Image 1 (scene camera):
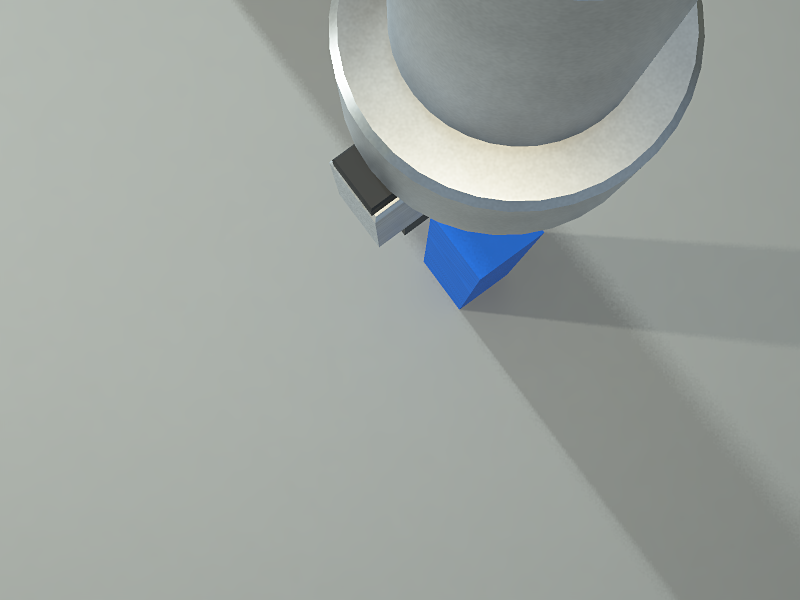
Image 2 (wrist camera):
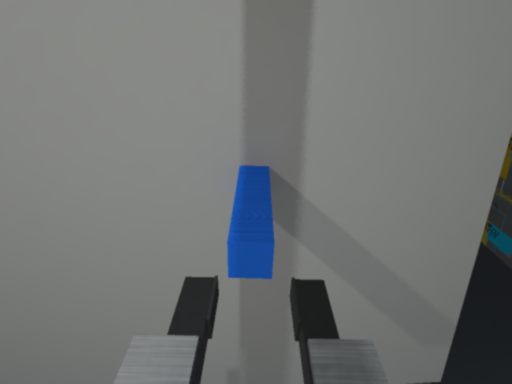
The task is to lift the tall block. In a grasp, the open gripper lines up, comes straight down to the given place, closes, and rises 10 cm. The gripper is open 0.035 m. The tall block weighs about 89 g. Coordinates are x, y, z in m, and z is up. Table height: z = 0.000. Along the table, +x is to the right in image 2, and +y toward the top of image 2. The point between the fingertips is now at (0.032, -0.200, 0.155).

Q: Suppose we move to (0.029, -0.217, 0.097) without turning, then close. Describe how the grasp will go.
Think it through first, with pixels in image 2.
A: Open fingertips: (225, 239) and (276, 240)
Their height above the table: 0.097 m
Way in: clear.
The fingers overlap it by 0.023 m from their tips.
Width at the pads: 0.027 m
Once gripped, the pads press on it head-on.
Weight: about 89 g
Center of mass: (252, 210), 0.001 m horizontally from the middle of where it's gripped
The pads can hold that.
Answer: It's held firmly, and lifts cleanly.
